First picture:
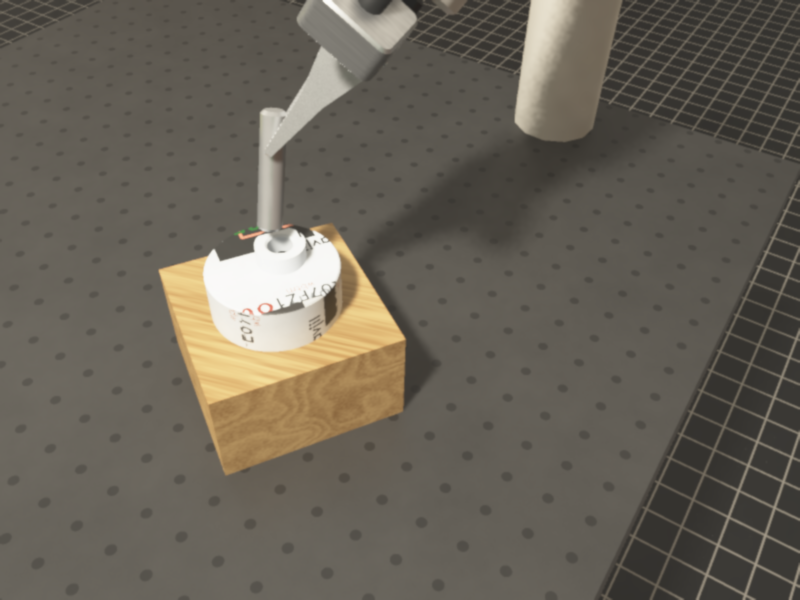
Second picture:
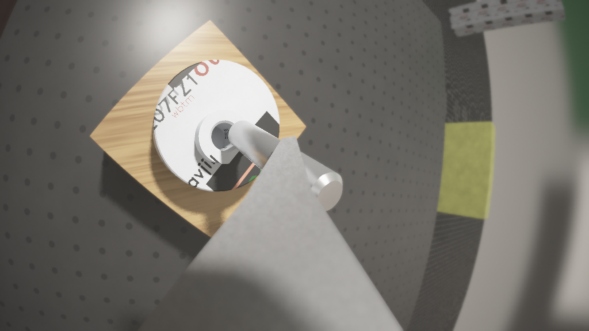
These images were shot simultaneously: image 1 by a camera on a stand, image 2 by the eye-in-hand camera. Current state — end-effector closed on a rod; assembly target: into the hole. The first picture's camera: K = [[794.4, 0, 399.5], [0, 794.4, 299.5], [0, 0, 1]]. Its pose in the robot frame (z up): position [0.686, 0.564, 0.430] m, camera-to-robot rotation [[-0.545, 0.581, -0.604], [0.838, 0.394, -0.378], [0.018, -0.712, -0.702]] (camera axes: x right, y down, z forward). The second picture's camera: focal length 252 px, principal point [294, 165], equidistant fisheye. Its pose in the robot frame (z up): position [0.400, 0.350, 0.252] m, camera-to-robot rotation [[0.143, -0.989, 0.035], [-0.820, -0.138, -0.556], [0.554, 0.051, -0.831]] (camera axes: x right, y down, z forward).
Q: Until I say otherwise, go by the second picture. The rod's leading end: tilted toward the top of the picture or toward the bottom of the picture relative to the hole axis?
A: Up
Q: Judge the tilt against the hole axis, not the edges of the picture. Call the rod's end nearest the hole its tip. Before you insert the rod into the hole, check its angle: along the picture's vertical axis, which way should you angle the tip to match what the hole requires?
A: Down
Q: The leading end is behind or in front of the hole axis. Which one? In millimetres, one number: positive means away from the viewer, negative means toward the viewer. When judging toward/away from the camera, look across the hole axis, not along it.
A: 5.0
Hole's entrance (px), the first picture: [279, 243]
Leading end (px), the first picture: [269, 228]
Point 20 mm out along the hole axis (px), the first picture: [276, 217]
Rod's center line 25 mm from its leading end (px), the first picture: [271, 188]
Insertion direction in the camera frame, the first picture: [-0.02, 0.71, 0.70]
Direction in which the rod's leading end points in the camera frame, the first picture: [-0.10, 0.90, 0.42]
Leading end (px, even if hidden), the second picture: [240, 133]
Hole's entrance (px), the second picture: [225, 136]
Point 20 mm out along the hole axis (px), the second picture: [237, 134]
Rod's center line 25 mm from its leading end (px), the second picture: [262, 148]
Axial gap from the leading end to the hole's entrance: 10.8 mm
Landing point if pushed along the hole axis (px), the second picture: [233, 134]
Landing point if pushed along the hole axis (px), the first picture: [271, 242]
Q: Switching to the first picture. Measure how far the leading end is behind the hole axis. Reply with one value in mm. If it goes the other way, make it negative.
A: 1.6
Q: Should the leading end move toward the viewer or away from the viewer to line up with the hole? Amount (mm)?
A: 1.6 mm toward
